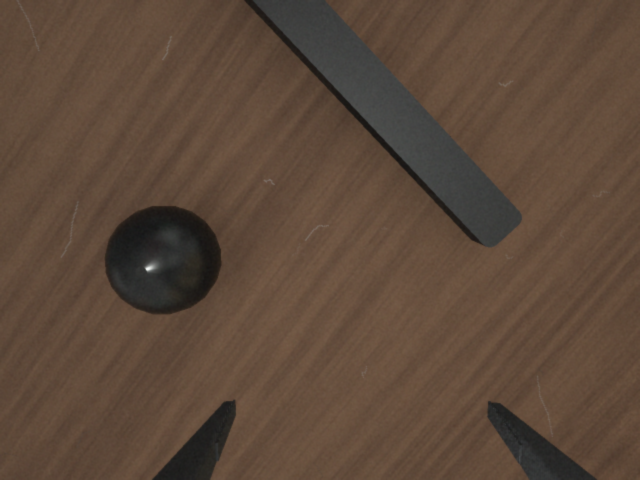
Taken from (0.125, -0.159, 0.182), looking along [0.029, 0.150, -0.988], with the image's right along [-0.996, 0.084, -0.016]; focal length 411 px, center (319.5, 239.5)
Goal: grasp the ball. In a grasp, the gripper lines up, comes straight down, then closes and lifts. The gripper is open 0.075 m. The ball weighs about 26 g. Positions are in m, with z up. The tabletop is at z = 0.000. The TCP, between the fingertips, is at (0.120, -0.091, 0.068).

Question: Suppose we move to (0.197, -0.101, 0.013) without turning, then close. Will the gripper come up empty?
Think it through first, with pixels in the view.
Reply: Open fingertips: (87, 326) and (258, 327)
Their height above the table: 0.013 m
Way in: clear.
Between the pads: nothing. They close 0.008 m to the side of it.
Answer: Yes

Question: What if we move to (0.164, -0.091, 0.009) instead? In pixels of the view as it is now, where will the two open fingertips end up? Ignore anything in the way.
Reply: (168, 340) and (337, 341)

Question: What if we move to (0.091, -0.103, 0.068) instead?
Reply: (331, 360) and (589, 361)
